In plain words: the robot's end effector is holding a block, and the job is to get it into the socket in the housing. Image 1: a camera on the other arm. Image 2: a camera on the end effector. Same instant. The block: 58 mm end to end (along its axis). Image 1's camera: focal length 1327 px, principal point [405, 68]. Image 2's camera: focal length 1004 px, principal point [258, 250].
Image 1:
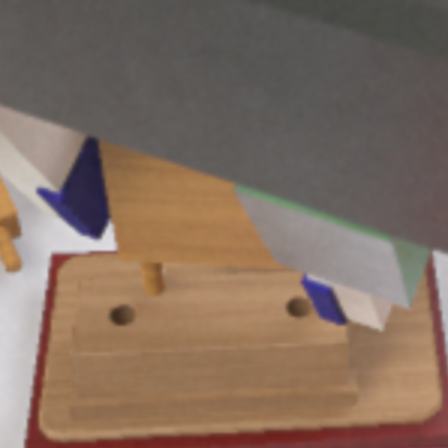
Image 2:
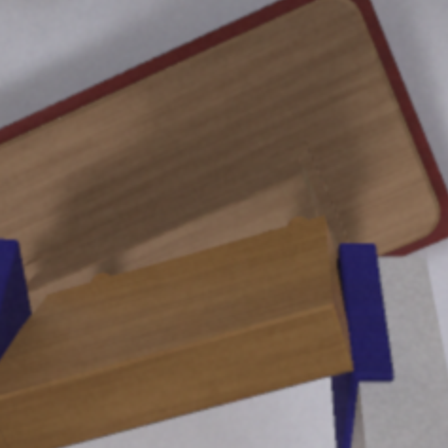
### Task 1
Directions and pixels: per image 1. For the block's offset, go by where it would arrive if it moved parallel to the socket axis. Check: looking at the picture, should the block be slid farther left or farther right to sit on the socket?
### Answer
Farther left
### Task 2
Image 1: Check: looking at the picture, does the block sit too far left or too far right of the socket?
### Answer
Too far right
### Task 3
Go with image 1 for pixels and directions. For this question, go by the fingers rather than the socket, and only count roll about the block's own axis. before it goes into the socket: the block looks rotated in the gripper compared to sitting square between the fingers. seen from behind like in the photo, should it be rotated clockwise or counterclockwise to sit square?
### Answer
clockwise
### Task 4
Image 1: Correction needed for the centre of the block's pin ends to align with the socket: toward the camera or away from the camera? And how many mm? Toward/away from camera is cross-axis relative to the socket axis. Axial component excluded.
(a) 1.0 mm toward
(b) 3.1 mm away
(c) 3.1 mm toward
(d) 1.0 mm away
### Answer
c
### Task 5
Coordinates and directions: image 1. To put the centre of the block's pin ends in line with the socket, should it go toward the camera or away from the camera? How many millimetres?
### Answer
3.1 mm toward
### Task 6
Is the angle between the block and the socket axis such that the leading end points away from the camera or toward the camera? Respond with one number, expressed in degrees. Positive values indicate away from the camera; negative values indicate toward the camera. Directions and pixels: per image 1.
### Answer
0.0
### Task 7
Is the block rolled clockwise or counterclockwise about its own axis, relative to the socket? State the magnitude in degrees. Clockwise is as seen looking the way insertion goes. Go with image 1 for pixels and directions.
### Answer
7.2 degrees clockwise
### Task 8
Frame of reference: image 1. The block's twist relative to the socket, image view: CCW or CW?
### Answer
CW
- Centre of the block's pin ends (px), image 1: [241, 294]
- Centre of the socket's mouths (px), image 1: [211, 310]
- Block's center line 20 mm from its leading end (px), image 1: [236, 231]
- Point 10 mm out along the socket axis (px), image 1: [209, 279]
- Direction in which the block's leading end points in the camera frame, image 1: [-0.04, 0.75, 0.67]
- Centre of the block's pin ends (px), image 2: [200, 255]
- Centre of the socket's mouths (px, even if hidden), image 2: [178, 285]
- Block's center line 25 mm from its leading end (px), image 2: [184, 301]
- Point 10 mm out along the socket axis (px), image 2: [171, 303]
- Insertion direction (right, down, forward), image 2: [0.03, -0.27, 0.96]
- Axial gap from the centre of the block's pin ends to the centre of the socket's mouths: 0.4 mm
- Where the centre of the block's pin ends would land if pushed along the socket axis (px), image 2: [200, 255]
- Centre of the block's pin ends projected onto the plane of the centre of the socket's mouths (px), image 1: [241, 295]
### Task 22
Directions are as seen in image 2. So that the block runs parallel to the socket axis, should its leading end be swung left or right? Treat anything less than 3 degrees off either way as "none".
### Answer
none
